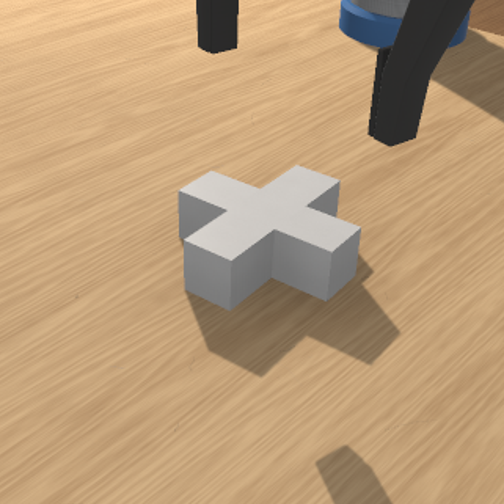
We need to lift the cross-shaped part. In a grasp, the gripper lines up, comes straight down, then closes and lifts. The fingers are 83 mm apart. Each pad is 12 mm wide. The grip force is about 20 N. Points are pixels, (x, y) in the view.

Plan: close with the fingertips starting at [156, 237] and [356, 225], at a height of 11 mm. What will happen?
It's held firmly, and lifts cleanly.
